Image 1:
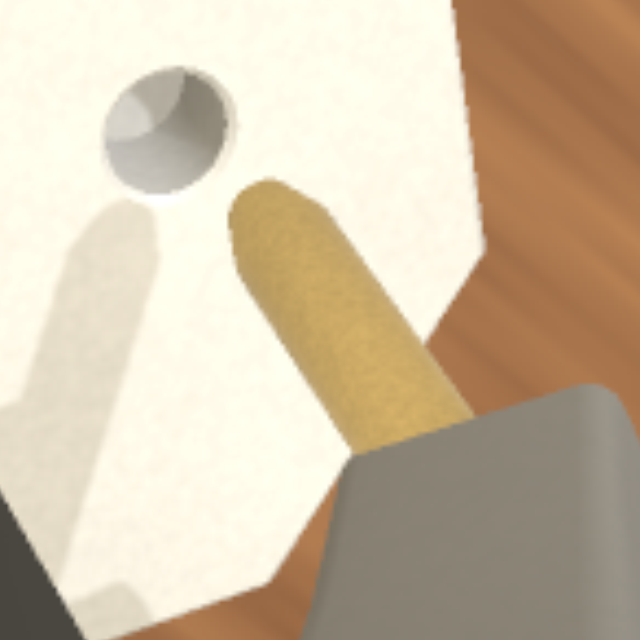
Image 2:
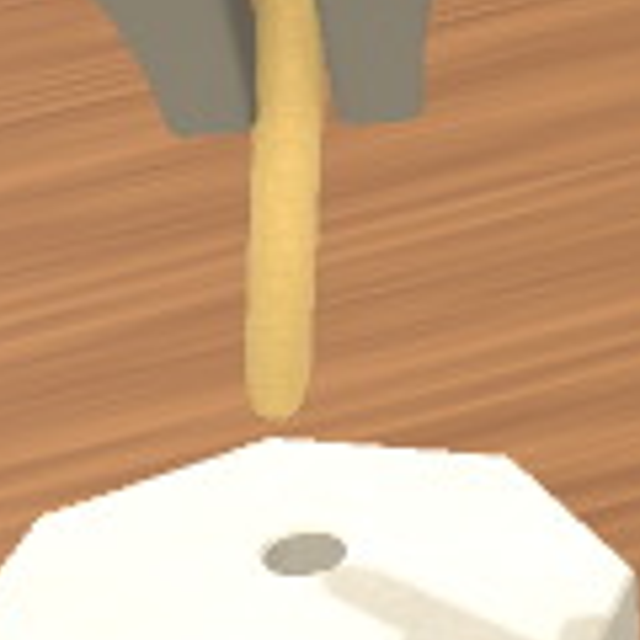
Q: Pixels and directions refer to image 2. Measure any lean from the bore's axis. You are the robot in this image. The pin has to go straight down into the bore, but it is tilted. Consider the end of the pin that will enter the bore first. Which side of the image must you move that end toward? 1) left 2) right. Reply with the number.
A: 2

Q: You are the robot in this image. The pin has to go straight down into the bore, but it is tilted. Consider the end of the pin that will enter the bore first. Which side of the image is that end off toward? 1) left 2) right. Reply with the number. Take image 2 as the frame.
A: 1

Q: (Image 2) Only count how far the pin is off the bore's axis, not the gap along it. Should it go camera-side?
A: Yes.

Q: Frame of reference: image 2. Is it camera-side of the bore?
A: No.

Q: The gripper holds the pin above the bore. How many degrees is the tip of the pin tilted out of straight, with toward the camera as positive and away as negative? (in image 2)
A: -3°

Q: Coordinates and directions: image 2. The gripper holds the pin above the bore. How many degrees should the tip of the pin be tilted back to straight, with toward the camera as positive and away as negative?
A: +3°

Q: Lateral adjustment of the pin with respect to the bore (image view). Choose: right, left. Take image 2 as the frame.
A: Right
